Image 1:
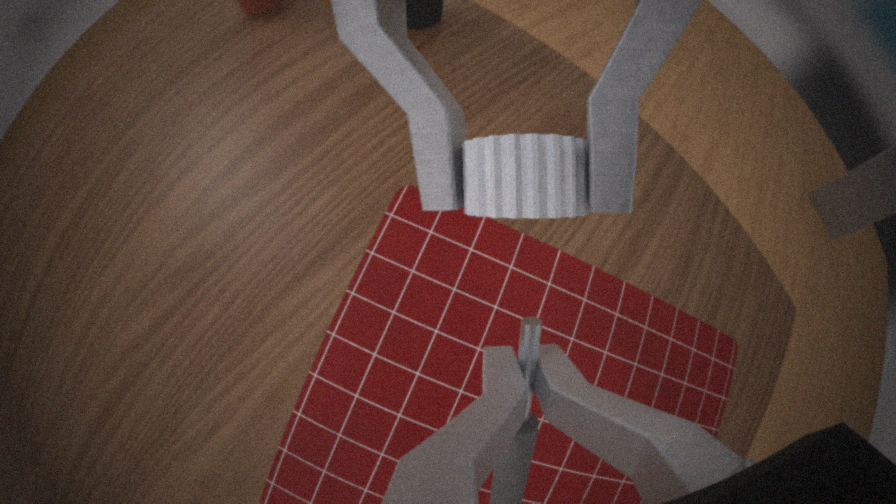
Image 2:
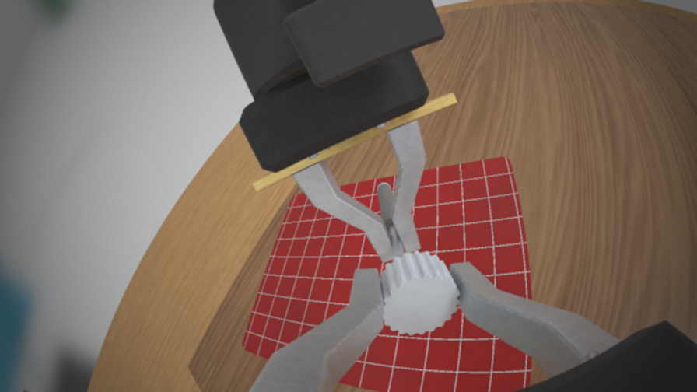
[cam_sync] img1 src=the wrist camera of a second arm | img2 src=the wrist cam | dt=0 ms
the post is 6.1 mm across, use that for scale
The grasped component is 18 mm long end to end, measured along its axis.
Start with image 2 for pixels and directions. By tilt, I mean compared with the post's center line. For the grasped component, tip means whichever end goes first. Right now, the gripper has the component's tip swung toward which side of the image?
Left
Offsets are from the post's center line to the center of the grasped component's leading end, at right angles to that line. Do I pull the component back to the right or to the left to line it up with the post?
left
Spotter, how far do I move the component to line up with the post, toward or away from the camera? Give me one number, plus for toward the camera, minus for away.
-3.5 mm
